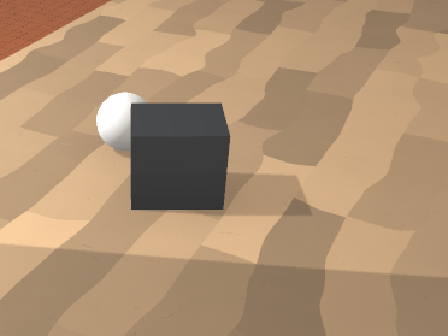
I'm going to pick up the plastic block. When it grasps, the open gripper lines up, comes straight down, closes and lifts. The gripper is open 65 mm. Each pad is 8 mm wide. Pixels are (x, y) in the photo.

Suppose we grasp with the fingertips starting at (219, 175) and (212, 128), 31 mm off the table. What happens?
It's held firmly, and lifts cleanly.
